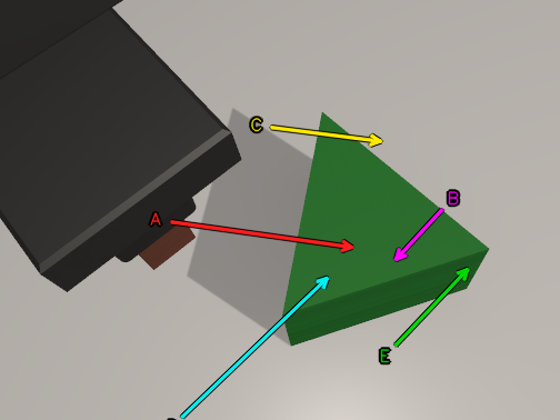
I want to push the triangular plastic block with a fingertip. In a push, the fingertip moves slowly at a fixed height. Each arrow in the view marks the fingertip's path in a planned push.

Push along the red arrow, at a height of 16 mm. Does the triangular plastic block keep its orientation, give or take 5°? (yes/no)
yes
